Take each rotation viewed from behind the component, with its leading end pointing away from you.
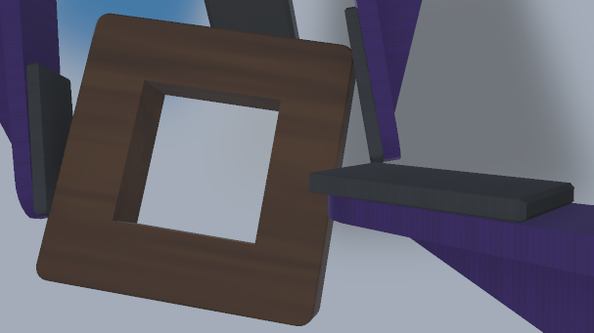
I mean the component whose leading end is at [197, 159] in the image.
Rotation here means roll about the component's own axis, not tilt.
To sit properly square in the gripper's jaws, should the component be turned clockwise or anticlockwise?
clockwise
